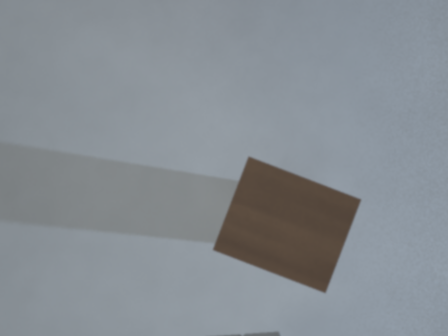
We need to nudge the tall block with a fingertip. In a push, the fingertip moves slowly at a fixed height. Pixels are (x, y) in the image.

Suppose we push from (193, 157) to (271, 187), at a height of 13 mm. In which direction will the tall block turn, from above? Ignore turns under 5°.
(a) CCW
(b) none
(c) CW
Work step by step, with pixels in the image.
In the image, it goes mostly right.
The center of mass is at (284, 220).
The push's line passes above the center of mass.
Pushing right, above the center of mass, turns it clockwise.
Answer: c
